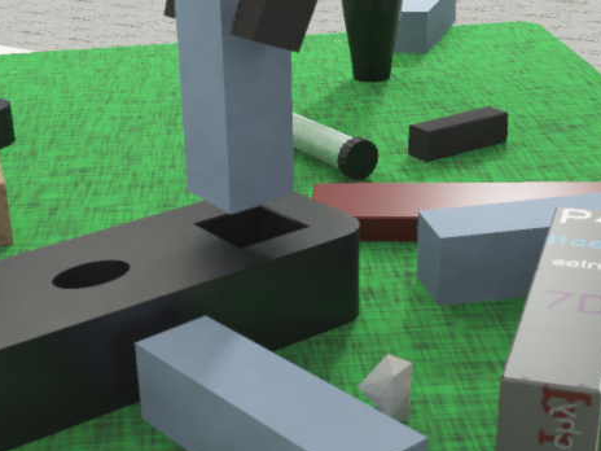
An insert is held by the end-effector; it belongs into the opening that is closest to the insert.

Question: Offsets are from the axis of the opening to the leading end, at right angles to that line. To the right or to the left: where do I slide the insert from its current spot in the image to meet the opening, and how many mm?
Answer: To the right, 2.6 mm
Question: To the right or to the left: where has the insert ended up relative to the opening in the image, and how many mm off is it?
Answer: To the left, 2.6 mm
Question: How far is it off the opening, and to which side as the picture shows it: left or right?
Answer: 2.6 mm to the left
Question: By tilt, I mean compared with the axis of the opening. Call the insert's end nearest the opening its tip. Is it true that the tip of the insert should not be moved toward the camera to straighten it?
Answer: No
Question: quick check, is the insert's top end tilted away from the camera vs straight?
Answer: no
